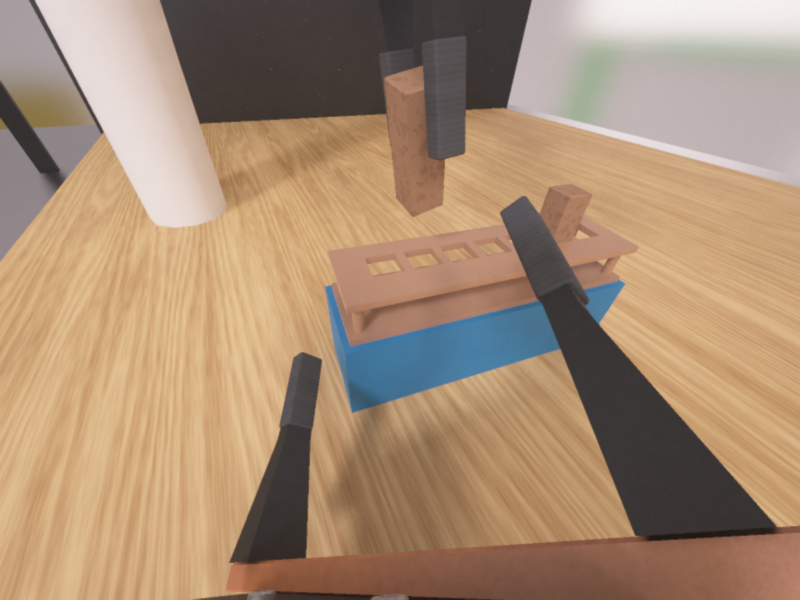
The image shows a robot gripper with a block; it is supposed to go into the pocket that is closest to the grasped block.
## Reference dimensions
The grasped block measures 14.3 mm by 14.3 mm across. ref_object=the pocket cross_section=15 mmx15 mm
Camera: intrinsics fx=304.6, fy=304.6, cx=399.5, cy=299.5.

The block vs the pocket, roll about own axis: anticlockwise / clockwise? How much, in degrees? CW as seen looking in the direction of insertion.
7° anticlockwise
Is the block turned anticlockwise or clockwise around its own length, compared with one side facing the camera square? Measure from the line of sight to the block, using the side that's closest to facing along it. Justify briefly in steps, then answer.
Across its tip, its midline runs from (405, 208) to (432, 197)
Square to the camera, that would run from (403, 203) to (434, 201)
So it's rolled about 28° anticlockwise
Answer: anticlockwise
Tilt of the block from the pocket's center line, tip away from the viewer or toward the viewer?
away
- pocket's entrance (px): (423, 257)
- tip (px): (419, 202)
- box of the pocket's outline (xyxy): [402, 247, 444, 269]
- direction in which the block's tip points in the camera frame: [0.08, 0.56, 0.82]
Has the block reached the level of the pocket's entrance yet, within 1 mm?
no
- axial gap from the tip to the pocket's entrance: 27.1 mm
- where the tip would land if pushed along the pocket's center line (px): (414, 257)
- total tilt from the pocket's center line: 16°
